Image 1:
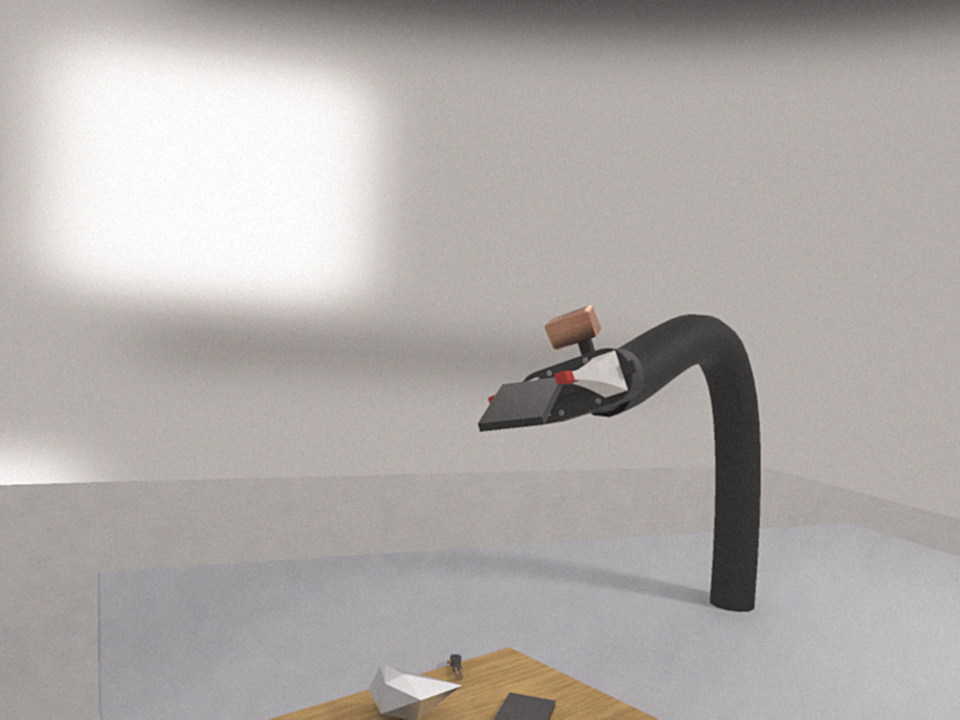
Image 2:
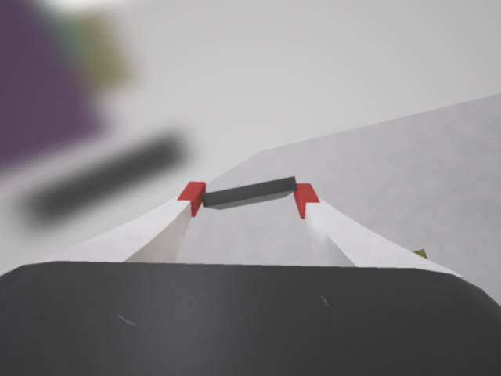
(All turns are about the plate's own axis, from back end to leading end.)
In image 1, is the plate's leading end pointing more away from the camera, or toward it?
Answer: Toward

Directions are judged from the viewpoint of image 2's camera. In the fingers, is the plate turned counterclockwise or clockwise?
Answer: Counterclockwise

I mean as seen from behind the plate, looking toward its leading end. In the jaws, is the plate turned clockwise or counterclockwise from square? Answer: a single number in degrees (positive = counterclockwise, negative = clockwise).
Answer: 12

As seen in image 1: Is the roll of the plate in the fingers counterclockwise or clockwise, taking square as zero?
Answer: Clockwise
